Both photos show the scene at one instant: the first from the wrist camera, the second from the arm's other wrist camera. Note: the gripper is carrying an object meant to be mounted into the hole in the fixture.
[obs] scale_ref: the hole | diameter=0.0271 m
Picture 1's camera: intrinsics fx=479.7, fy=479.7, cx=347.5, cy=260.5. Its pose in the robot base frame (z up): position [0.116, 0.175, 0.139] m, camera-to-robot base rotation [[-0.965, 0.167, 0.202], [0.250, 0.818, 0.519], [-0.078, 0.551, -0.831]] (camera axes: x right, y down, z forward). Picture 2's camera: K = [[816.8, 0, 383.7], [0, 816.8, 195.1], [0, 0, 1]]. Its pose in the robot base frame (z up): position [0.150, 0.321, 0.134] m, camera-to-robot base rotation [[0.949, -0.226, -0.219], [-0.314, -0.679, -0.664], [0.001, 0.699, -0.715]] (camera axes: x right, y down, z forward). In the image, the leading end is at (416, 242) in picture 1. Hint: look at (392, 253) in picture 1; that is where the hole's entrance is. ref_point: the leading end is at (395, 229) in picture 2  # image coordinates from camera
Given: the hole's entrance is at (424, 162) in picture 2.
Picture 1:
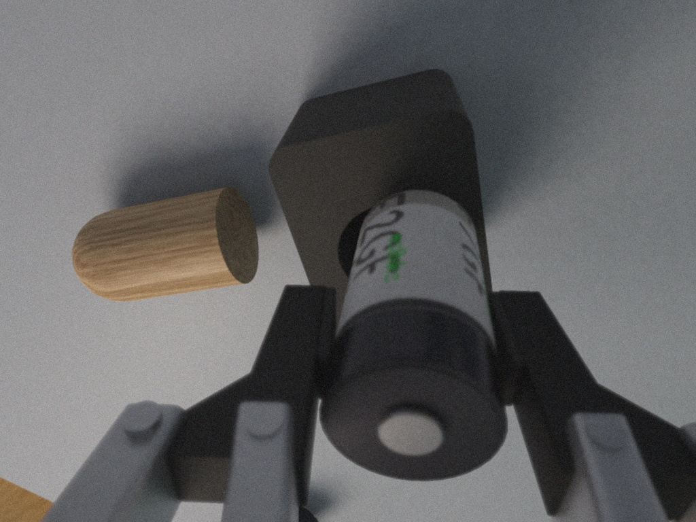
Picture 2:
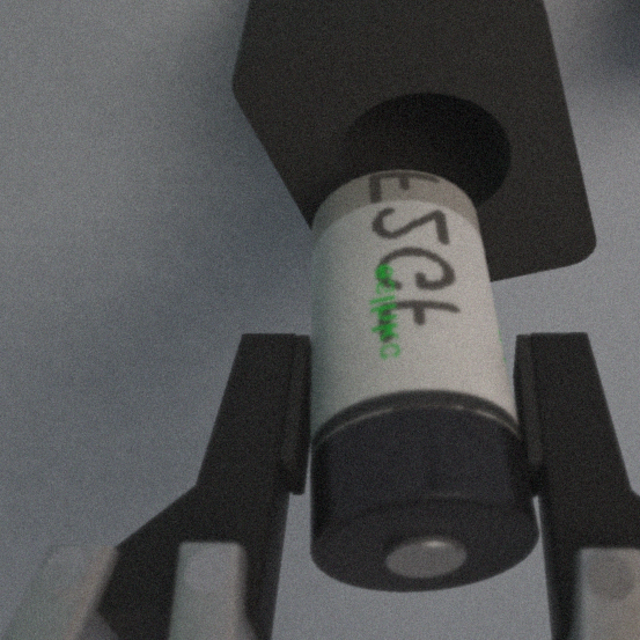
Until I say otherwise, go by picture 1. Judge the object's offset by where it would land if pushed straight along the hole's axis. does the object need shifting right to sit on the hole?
no
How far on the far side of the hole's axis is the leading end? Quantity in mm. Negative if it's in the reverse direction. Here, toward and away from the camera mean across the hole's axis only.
-7.1
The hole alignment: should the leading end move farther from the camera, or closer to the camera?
farther
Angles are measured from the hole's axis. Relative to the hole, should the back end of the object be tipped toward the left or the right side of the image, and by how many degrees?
Toward the right side, 3 degrees
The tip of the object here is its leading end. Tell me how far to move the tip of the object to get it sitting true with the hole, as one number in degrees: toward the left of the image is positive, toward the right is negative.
3°
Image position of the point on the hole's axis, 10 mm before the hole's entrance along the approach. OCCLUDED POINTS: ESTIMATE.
(392, 276)
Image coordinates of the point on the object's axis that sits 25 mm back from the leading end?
(414, 313)
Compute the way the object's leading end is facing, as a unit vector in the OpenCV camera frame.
[0.14, -0.55, 0.83]
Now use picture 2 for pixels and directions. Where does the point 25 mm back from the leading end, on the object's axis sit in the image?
(407, 364)
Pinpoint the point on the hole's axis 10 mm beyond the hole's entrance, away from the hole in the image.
(427, 207)
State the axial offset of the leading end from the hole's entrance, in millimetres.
7.0
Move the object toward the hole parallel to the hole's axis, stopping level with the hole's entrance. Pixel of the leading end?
(394, 198)
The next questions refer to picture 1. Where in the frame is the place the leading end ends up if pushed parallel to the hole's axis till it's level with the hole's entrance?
(415, 226)
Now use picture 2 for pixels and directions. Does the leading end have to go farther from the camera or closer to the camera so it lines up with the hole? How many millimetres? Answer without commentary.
7.8 mm closer
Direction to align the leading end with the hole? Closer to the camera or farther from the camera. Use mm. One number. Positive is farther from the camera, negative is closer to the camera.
-7.8
